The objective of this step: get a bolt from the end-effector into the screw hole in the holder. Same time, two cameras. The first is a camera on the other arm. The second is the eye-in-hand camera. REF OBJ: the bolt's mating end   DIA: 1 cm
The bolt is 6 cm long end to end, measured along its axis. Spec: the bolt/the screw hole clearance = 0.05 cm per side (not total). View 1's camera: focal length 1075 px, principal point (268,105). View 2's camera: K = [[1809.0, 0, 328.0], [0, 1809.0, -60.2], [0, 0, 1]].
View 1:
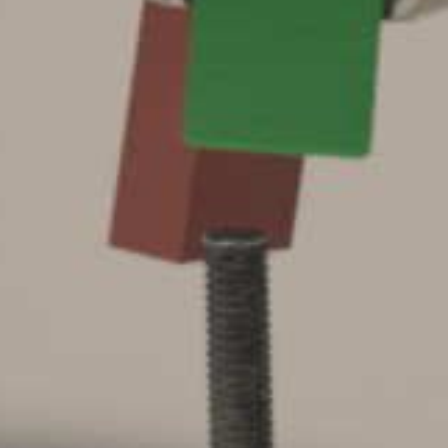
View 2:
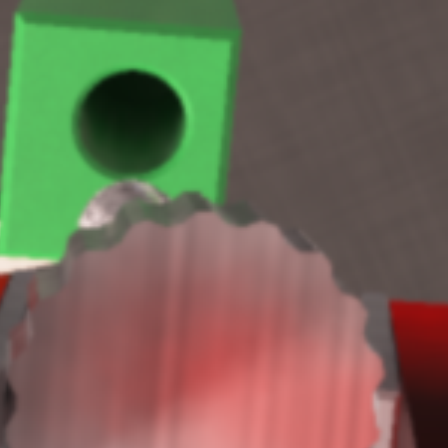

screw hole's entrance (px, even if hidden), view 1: (292,149)
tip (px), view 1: (235,234)
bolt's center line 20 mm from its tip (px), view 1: (239,365)
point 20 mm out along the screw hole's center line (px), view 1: (281,284)
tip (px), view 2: (129,230)
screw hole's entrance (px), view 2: (132,123)
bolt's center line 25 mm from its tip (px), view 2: (151,285)
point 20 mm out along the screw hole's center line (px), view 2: (130,171)
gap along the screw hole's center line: 13.2 mm
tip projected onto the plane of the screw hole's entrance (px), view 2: (131,194)
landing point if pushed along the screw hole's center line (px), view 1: (242,145)

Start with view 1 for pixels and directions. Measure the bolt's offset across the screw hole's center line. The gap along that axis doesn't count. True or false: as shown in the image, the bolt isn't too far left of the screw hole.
False

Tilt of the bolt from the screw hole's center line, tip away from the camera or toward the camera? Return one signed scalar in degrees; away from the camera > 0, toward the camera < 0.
-4

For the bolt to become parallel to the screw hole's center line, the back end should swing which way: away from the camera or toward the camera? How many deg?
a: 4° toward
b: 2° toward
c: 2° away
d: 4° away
a

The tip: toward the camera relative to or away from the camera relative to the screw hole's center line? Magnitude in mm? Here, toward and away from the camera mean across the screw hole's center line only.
0.5 mm away

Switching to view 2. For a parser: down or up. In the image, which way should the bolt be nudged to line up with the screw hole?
up

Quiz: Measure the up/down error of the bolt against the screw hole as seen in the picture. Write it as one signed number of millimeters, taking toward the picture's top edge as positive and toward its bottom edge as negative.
-7.4 mm

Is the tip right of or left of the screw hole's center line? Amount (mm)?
0.2 mm left
